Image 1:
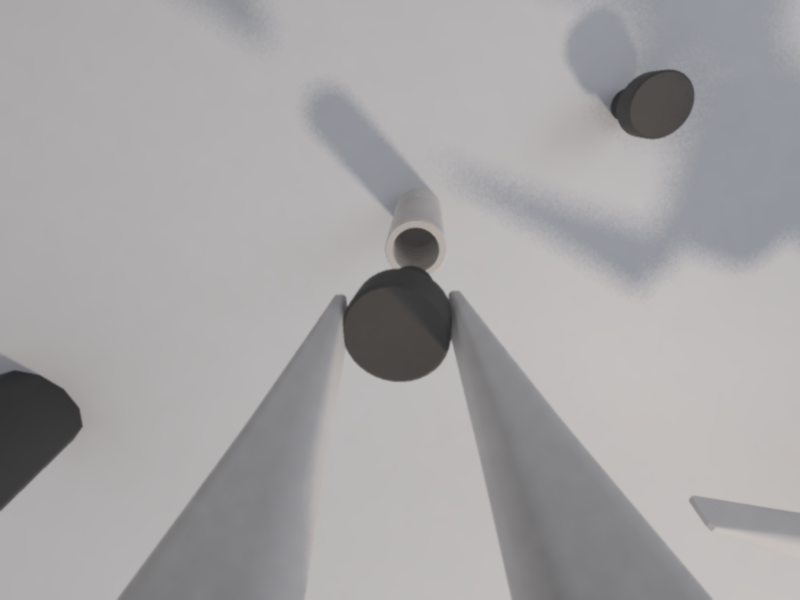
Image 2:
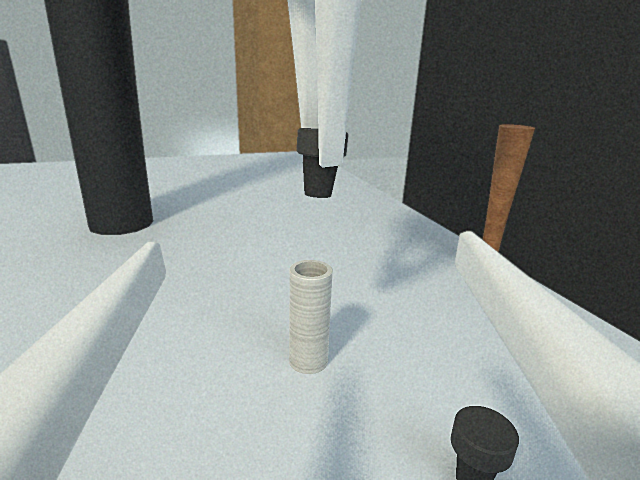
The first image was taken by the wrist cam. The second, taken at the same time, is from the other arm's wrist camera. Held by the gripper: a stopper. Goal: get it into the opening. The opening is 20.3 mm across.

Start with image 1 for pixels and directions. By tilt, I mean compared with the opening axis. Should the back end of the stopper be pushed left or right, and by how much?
Right, 5°

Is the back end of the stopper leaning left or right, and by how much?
Left, 5°

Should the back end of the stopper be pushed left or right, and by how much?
Right, 5°

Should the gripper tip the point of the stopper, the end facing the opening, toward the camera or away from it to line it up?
Toward the camera

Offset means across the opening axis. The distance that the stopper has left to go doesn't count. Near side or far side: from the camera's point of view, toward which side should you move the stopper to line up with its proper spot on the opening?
Far side
